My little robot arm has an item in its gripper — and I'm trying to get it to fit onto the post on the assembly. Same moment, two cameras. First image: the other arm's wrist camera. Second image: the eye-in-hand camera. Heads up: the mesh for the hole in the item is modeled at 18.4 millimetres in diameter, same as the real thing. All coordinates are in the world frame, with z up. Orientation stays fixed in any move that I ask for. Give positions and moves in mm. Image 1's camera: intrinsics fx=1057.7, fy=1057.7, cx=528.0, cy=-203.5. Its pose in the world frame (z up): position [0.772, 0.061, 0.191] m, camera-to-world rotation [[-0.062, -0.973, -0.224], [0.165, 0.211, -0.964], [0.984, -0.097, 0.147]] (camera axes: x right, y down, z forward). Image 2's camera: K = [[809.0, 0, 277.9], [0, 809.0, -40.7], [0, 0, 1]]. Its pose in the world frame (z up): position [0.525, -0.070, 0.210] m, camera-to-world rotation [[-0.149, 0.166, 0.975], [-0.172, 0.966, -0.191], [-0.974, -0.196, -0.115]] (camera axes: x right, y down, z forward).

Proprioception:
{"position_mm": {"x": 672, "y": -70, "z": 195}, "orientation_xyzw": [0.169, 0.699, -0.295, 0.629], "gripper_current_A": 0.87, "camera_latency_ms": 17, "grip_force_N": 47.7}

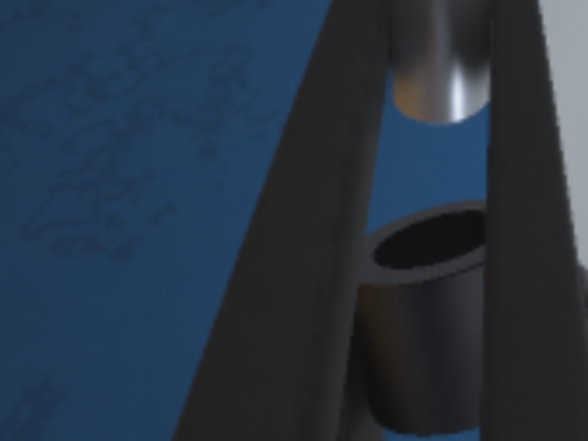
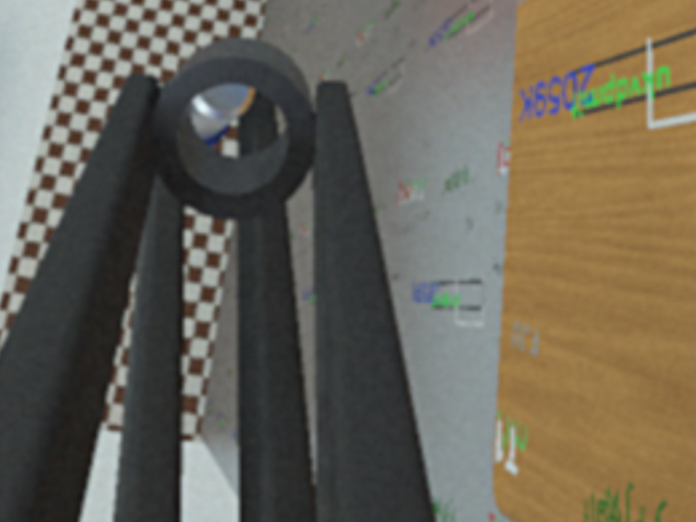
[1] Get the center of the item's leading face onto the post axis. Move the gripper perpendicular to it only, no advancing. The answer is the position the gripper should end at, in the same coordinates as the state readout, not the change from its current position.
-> {"x": 673, "y": -78, "z": 196}
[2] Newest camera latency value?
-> 17 ms
